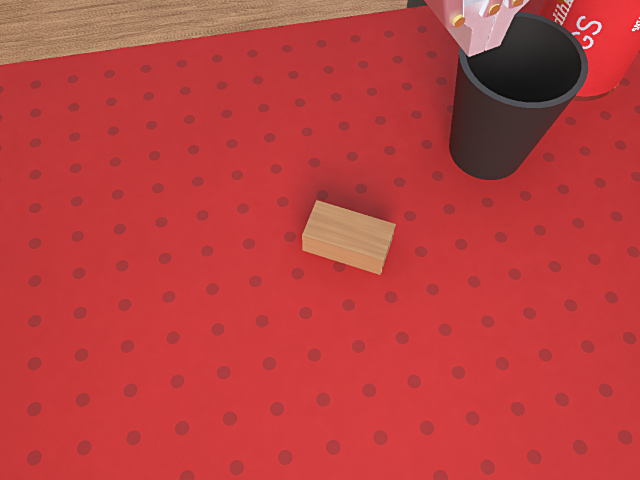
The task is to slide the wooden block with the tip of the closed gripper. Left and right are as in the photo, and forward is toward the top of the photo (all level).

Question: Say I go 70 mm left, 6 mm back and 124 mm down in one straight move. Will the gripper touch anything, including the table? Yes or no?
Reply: Yes
